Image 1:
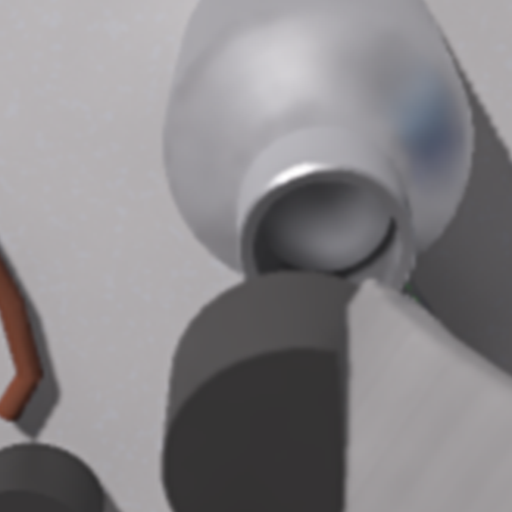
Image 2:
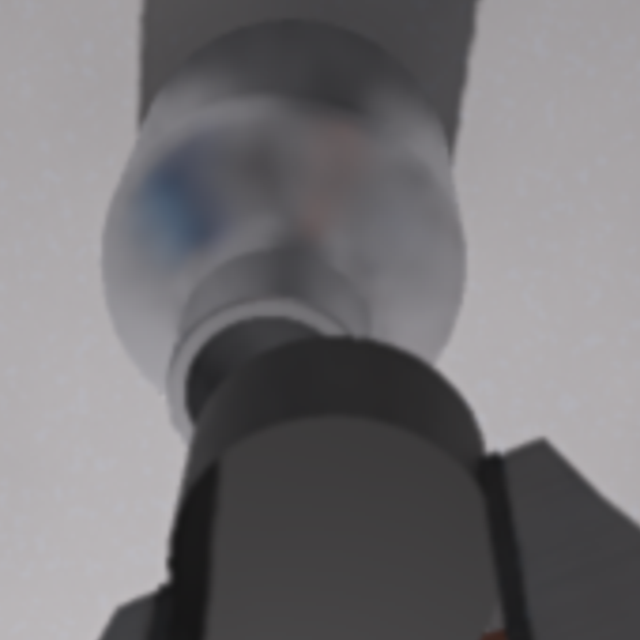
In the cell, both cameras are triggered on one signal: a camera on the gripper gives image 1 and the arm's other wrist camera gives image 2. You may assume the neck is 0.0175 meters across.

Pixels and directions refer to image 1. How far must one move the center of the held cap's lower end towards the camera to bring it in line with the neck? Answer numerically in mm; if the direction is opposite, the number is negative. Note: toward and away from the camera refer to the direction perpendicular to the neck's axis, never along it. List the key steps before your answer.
Image 1: leading end at (294, 382), neck at (326, 250)
Image 2: leading end at (337, 473), neck at (270, 396)
Let g be the gap along the axis, d the offset away from image 1's camera, and s the offset to the right in image 1
s ≈ -3.6 mm
In image 1 it looks 11.2 mm out along the axis: 0.4 g + 0.92 d + 0.03 s = 11.2
In image 2 it looks 5.0 mm out along the axis: 0.42 g - 0.81 d - 0.4 s = 5.0
Solving: g = 17.5 mm, d = 4.7 mm
=> 4.7
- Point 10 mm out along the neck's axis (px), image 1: (330, 294)
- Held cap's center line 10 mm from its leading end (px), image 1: (298, 443)
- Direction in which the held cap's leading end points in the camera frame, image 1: [-0.03, -0.48, 0.88]
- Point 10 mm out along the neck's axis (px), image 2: (265, 451)
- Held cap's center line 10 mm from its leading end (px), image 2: (335, 540)
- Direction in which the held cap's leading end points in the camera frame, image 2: [0.01, -0.43, 0.90]
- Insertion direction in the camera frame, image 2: [0.01, -0.45, 0.89]
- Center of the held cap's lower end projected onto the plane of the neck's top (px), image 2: (338, 374)
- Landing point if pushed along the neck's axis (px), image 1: (292, 296)
